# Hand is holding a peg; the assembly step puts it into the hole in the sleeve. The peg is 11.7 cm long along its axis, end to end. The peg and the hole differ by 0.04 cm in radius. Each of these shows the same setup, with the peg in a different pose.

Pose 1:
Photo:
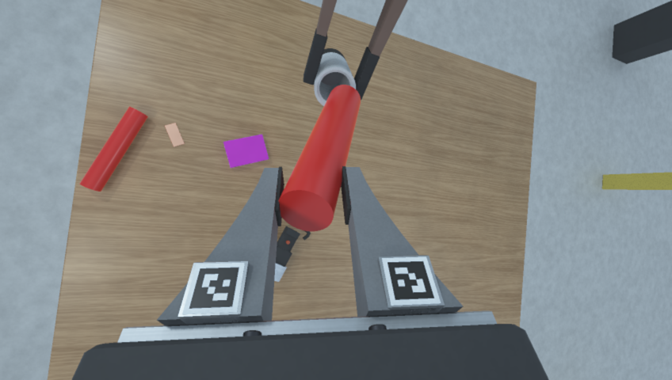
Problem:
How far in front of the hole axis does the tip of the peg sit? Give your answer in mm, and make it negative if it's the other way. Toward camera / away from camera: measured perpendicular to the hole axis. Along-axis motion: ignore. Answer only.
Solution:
-4
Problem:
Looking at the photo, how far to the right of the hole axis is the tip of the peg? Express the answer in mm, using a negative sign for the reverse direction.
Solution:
+5
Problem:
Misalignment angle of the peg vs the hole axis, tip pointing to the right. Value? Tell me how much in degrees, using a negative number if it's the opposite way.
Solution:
+13.9
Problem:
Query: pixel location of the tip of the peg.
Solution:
(344, 100)

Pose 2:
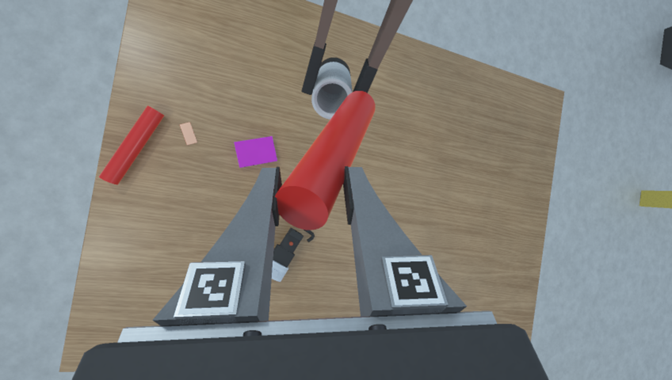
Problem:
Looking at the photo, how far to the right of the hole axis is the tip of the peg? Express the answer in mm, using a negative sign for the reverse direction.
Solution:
+20
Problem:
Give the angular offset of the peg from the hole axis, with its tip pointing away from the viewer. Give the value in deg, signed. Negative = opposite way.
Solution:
+2.0
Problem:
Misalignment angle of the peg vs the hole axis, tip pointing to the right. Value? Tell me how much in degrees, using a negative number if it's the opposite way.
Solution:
+15.1
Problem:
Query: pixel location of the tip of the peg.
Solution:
(359, 107)

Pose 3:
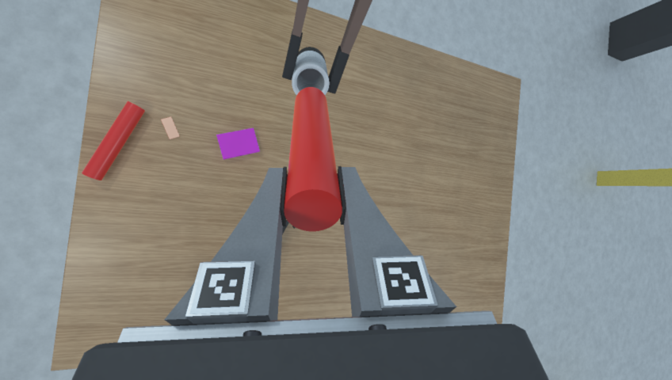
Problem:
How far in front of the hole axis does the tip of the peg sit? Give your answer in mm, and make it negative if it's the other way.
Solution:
0
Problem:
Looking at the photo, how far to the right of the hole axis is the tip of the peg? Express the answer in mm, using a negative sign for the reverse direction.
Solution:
0
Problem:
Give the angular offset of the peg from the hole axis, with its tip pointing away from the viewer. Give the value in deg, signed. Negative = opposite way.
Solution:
0.0
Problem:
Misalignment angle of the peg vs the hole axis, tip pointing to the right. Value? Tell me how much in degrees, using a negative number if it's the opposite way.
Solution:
0.0
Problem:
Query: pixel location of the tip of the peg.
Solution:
(311, 103)

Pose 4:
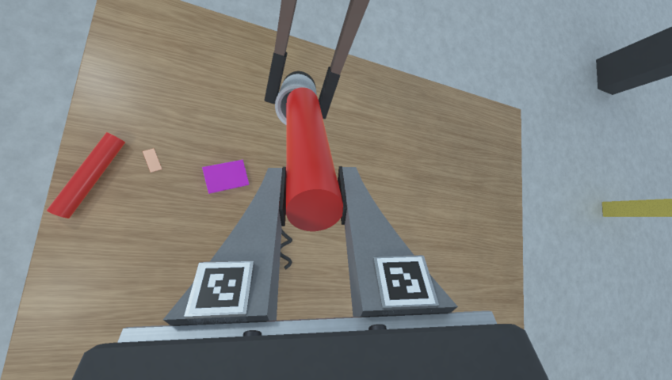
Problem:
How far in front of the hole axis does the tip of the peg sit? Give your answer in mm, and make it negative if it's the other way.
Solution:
+5
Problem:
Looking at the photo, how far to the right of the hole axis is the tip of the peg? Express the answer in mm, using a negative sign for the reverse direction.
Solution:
+4
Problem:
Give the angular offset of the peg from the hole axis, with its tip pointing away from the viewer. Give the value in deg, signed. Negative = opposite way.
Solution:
-6.1
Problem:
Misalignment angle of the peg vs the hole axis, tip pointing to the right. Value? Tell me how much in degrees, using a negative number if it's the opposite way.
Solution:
-4.3
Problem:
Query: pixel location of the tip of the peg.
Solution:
(302, 103)

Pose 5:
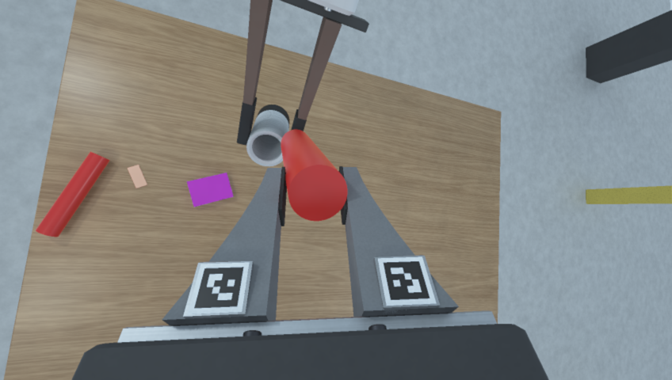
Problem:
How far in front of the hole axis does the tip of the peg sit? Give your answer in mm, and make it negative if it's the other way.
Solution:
+11
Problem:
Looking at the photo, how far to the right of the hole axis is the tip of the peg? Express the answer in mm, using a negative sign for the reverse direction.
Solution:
+22
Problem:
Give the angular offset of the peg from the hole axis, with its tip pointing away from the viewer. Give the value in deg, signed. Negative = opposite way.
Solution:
+16.9
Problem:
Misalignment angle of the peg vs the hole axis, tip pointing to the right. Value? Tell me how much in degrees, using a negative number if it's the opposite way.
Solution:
-2.7
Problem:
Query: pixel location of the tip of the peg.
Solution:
(295, 144)
